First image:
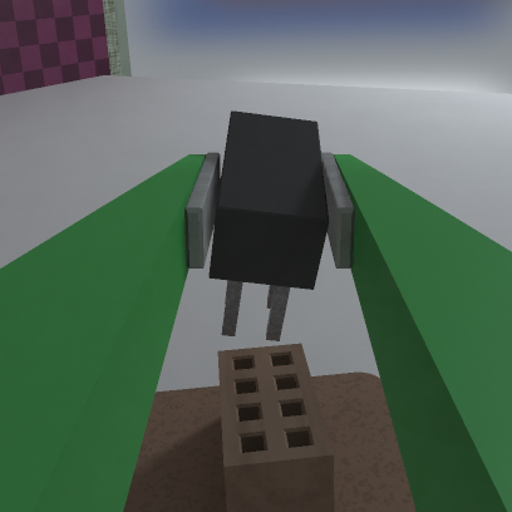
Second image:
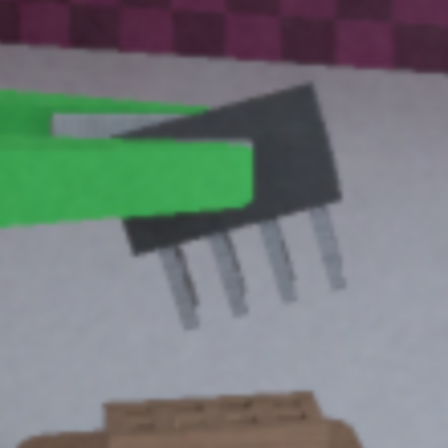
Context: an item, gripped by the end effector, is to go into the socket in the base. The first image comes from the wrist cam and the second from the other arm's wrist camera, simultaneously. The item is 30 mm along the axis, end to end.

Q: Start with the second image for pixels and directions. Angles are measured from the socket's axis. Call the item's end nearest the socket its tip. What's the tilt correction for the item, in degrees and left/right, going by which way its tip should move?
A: 15° left
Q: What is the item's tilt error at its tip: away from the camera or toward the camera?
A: The tip is off by 10° away from the camera.
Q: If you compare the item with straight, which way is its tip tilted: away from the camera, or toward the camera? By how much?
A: Away from the camera, 10 degrees
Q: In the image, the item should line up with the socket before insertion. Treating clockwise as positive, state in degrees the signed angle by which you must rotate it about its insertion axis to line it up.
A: -6°
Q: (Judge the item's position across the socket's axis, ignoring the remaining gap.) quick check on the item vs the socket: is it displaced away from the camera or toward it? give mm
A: away from the camera, 2.2 mm
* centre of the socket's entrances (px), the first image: (268, 396)
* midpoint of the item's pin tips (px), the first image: (253, 287)
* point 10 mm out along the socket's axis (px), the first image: (266, 350)
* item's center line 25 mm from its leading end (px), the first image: (270, 181)
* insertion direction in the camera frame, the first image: [0.04, 0.96, 0.29]
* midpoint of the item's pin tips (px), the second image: (264, 295)
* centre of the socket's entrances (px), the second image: (213, 413)
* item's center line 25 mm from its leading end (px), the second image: (220, 154)
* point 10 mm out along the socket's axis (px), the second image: (212, 353)
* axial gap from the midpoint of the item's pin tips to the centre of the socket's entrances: 18.7 mm
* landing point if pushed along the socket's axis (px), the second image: (266, 407)
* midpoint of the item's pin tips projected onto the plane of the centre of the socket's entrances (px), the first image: (257, 370)
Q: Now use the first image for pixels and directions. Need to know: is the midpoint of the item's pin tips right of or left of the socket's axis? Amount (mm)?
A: left, 1.9 mm
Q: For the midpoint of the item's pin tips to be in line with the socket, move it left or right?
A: right
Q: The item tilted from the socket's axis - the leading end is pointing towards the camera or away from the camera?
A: away
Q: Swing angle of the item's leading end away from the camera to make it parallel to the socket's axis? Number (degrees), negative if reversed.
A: -15
